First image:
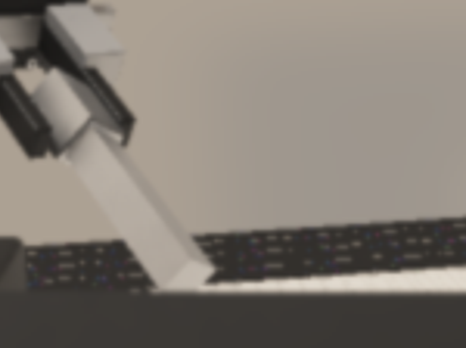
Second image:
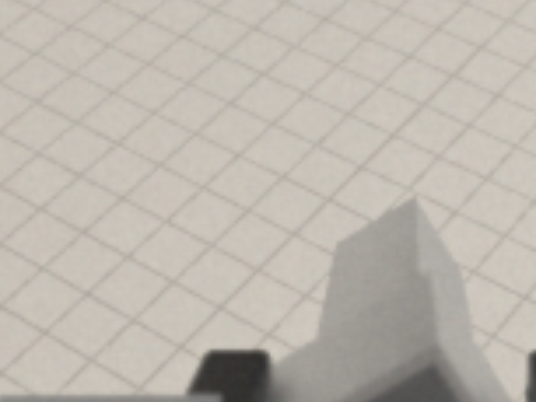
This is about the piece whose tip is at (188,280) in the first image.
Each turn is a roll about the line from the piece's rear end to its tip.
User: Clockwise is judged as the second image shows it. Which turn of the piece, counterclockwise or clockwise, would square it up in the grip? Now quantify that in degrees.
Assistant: Clockwise, 31 deg

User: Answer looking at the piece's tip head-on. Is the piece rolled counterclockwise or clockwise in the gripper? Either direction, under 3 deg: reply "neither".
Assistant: Clockwise
